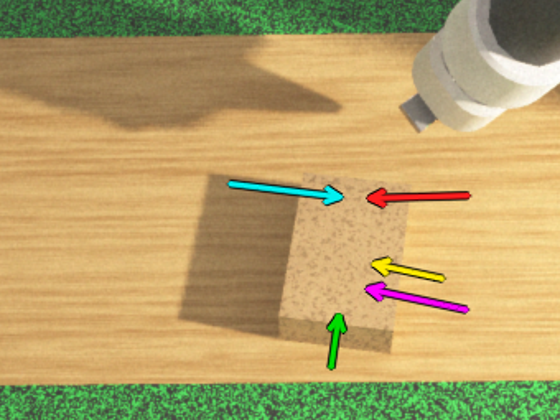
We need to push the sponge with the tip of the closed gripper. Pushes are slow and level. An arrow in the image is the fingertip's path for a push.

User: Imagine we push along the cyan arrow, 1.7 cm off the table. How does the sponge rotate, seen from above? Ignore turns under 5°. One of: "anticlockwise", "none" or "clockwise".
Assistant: clockwise
